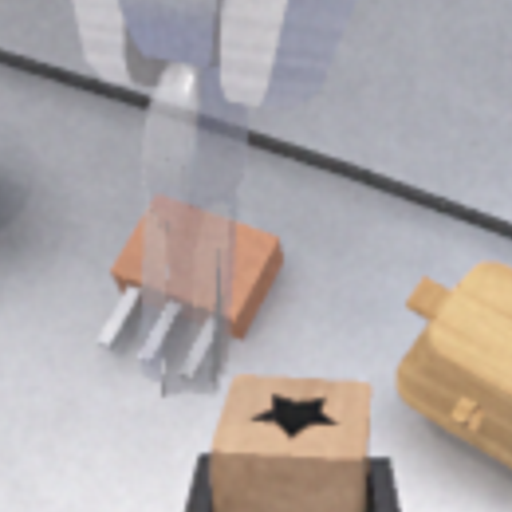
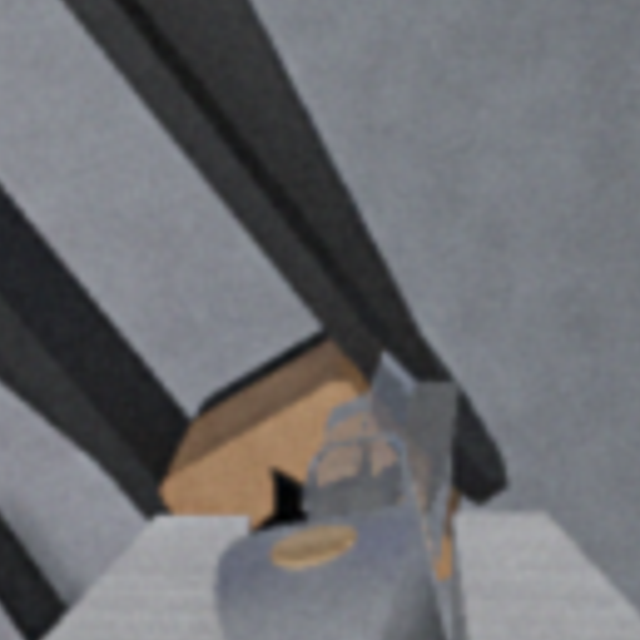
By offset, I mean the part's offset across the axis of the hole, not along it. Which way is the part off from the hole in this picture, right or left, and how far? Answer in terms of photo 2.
Right, 4.5 mm
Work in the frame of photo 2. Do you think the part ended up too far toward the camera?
Yes
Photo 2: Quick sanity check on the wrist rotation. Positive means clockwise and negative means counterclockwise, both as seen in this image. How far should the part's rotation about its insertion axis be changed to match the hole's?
-18°
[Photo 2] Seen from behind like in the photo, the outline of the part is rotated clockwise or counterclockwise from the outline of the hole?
clockwise
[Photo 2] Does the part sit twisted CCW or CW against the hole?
It sits twisted 18° CW.
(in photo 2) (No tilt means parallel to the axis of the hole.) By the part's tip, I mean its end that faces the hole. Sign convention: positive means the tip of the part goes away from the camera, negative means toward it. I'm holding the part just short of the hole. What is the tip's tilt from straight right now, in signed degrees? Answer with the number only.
-5
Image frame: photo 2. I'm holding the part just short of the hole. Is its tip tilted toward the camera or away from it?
Toward the camera.
